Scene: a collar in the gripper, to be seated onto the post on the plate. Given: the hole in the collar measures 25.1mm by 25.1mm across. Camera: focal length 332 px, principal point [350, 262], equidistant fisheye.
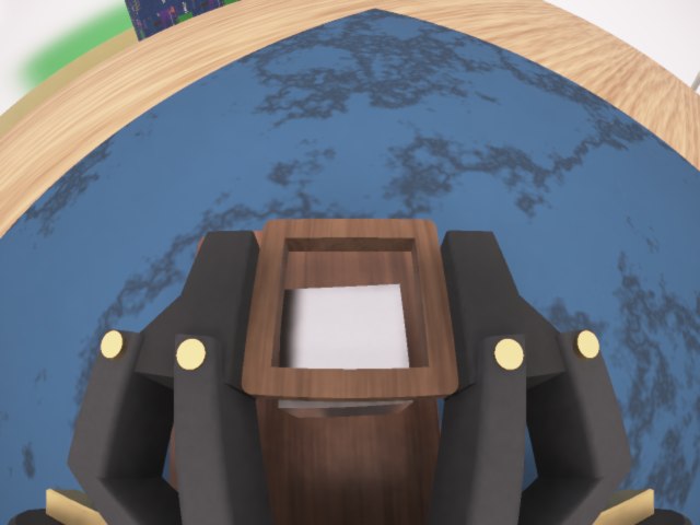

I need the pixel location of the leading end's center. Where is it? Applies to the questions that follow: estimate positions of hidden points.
[350, 308]
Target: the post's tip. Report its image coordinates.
[342, 343]
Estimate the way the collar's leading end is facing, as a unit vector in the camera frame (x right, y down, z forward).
[0.00, 0.53, 0.85]
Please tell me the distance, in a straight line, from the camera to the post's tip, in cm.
6.4 cm
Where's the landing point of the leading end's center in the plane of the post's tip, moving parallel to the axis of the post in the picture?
[350, 318]
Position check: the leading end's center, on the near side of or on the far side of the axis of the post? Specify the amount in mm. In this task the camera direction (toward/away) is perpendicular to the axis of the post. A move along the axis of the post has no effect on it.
far side, 5.1 mm
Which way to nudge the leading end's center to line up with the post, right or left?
left
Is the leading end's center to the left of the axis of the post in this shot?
no
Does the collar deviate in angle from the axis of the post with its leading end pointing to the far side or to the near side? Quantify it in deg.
near side, 1°
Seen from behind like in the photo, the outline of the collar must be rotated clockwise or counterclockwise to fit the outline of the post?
counterclockwise
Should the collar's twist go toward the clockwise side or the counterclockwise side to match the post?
counterclockwise
